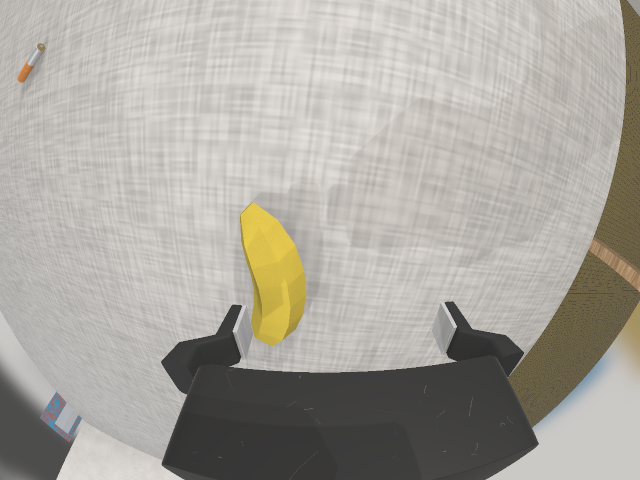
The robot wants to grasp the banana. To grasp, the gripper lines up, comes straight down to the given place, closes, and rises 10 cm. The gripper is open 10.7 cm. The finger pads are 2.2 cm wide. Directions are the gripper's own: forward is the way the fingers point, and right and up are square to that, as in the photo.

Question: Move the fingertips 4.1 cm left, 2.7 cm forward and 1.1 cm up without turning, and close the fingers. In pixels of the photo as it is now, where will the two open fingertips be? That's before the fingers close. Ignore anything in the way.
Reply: (200, 275) and (363, 276)

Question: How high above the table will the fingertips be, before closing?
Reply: 1.0 cm

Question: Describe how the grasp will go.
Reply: It's held firmly, and lifts cleanly.
